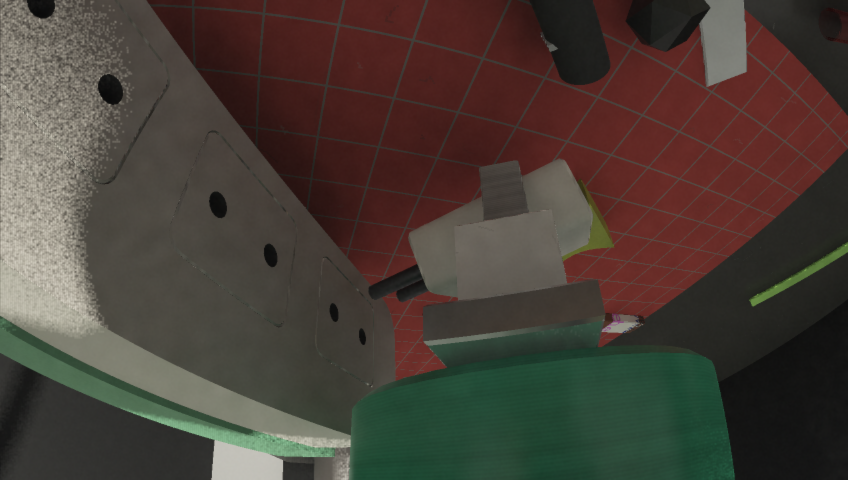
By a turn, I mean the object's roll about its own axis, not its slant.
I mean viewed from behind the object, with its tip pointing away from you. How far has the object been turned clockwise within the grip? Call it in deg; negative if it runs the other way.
-21
